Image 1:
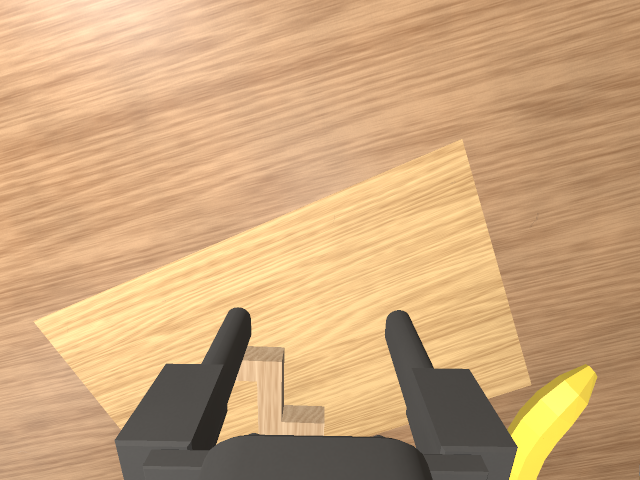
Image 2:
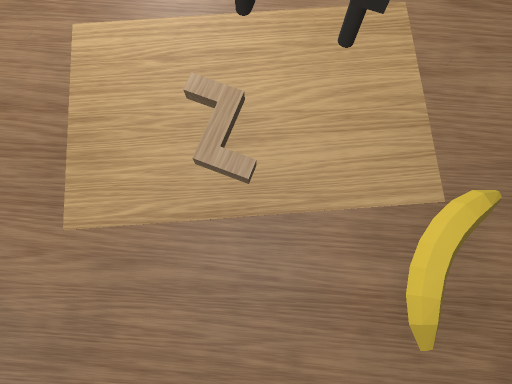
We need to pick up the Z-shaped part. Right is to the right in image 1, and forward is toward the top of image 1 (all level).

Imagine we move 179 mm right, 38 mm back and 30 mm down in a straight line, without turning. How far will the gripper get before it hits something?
All the way
